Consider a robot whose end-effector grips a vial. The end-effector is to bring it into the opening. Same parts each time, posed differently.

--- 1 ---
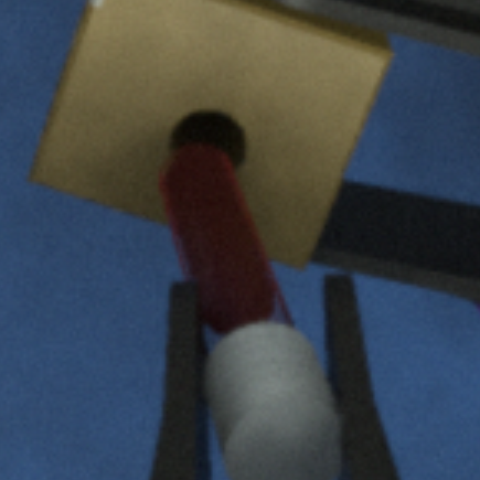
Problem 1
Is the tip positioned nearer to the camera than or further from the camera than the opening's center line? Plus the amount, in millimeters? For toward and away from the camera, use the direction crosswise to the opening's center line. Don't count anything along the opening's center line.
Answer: 0.1 mm further
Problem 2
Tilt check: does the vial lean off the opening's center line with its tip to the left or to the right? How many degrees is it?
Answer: 9.8° left
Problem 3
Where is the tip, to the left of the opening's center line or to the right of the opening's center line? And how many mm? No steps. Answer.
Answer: 1.6 mm left
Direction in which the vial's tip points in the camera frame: [-0.15, -0.29, 0.94]
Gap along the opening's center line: 8.7 mm

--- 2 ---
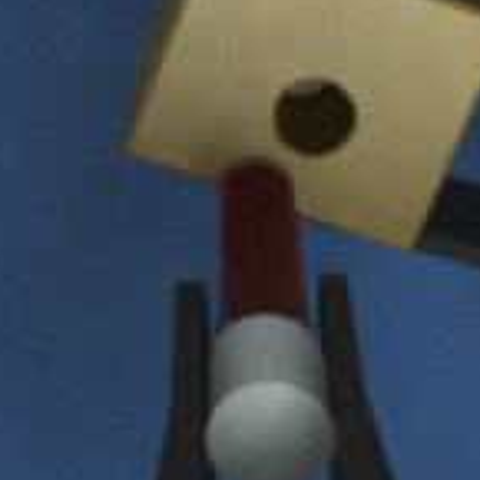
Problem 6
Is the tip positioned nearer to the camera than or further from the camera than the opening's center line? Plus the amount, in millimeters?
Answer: 8.1 mm further
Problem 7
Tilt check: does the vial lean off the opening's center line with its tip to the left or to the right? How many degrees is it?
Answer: 1.2° right
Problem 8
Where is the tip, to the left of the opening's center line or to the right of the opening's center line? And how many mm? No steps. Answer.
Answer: 9.0 mm left
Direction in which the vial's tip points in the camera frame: [0.02, -0.23, 0.97]
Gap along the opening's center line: 0.3 mm
